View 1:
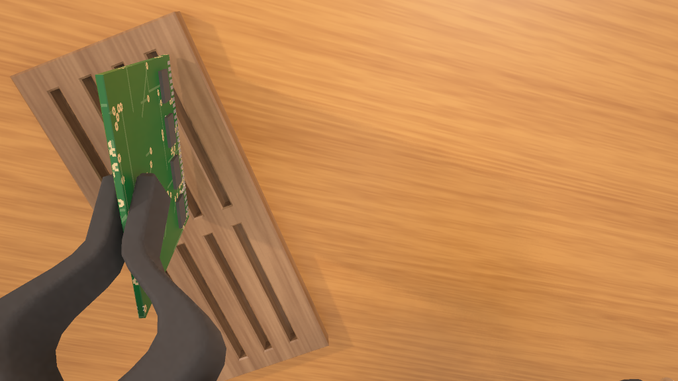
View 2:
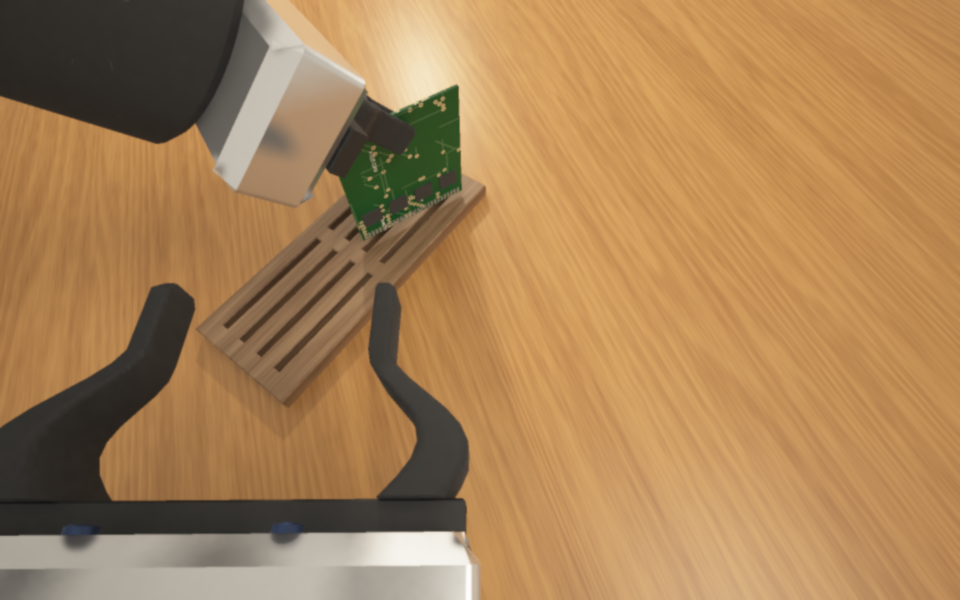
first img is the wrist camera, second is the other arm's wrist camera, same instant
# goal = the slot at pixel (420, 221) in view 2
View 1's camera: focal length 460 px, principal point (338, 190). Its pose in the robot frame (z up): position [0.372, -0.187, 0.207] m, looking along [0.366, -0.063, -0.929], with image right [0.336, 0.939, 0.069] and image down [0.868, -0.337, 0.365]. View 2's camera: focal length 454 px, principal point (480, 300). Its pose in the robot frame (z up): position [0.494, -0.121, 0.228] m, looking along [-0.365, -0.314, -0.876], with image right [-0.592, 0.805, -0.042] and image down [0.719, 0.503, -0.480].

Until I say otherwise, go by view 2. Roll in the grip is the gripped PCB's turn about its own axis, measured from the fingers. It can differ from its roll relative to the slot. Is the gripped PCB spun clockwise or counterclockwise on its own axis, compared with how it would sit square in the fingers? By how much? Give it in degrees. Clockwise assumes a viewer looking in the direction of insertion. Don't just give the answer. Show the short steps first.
Across its leading end, its midline runs from (364, 239) to (459, 190)
Square in the fingers, that would run from (364, 239) to (459, 190)
So it's rolled about 0°
So: 0°
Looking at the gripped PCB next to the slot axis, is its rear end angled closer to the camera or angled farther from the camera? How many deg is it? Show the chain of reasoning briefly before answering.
If it were straight, the gripped PCB would be seen about 41° from end-on
It's seen about 38° from end-on
Its rear end leans 41 - 38 = 3° closer to the camera, so its leading end points farther from the camera
So: 3° closer
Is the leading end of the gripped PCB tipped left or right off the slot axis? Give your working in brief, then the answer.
Leading end at (413, 213)
50 mm back along its center line: (399, 140)
If it were straight, that would be at (393, 137)
The difference has a component of 5.4 px right
At about 2.4 px/mm, that's 5.4 / 2.4 = 2.3 mm
Its rear end leans asin(2.3 / 50) = 3° that way, so its leading end points left
So: Left
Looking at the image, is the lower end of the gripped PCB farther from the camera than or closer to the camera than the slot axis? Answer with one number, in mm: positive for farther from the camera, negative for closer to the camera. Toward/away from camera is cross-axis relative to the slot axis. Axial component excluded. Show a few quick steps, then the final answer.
View 2: leading end at (413, 213), slot at (420, 221)
View 1: leading end at (177, 140), slot at (191, 134)
Let g be the gap along the axis, d the offset away from view 2's camera, and s the offset to the right in view 2
s ≈ -2.6 mm
In view 2 it looks 4.5 mm out along the axis: 0.64 g + 0.77 d + 0.01 s = 4.5
In view 1 it looks -2.2 mm across the axis (right is positive): -0.9 d - 0.44 s = -2.2
Solving: g = 2.6 mm, d = 3.7 mm
So: 3.7
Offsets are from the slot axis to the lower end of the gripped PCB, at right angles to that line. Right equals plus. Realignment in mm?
2.6 mm
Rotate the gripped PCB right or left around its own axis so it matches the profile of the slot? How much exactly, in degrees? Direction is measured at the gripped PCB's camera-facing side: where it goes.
20° right
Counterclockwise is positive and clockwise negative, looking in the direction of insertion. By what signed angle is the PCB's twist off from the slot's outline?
-20°
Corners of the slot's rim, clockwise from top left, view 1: (145, 54), (155, 50), (231, 205), (222, 208)
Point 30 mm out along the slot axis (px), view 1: (168, 160)
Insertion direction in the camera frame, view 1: [-0.07, -0.36, 0.93]
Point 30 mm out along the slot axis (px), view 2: (410, 180)
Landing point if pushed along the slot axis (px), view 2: (414, 217)
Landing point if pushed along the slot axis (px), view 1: (179, 138)
